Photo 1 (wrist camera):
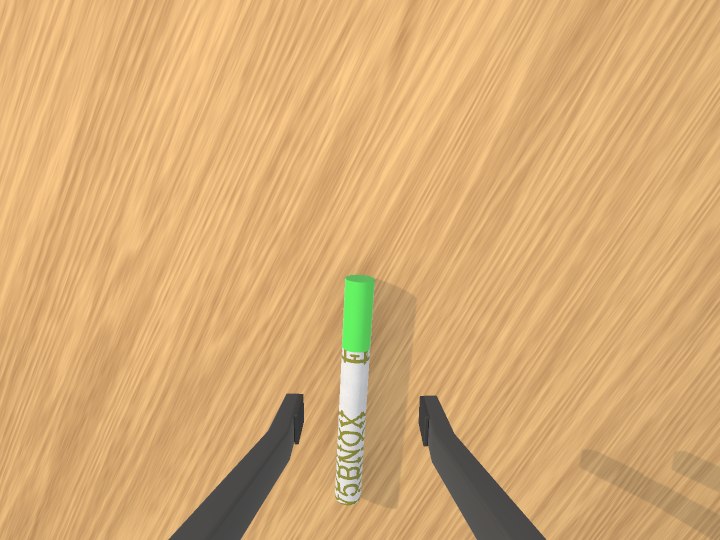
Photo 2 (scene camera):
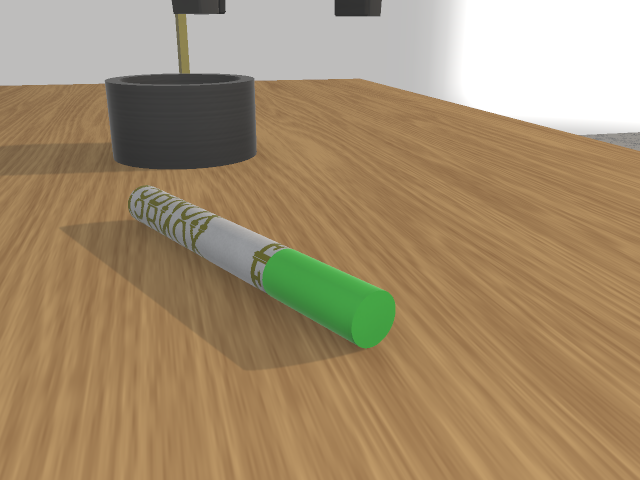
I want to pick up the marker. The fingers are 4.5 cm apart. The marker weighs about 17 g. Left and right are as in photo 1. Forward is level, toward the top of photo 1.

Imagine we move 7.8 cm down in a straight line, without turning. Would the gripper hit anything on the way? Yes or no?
No
